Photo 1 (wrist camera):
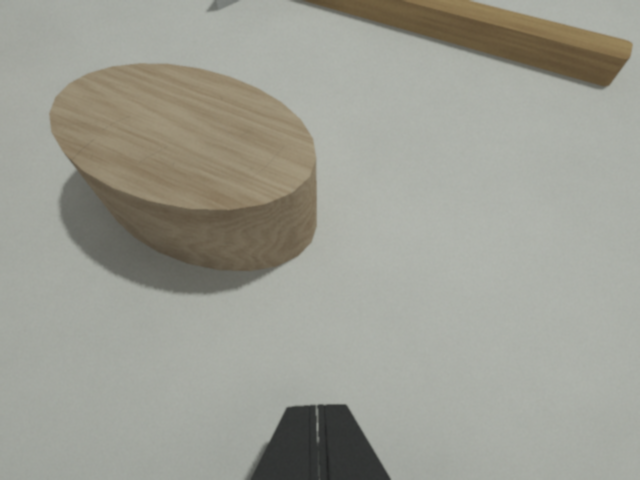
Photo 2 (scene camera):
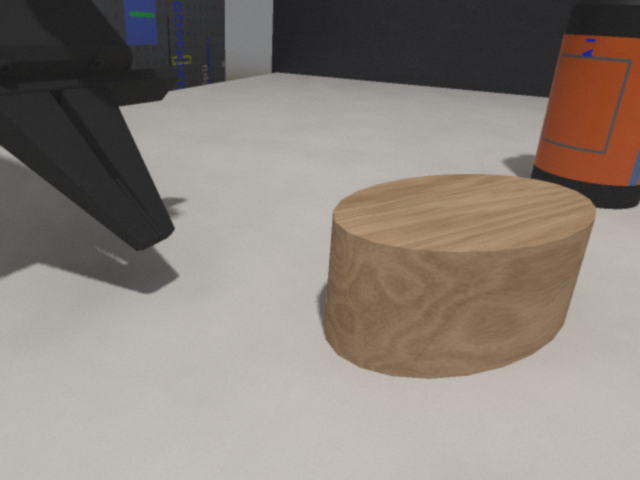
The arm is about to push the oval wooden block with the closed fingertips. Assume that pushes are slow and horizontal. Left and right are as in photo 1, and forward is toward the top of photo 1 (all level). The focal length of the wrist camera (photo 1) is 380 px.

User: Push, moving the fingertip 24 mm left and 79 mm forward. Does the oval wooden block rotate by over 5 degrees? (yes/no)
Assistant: yes
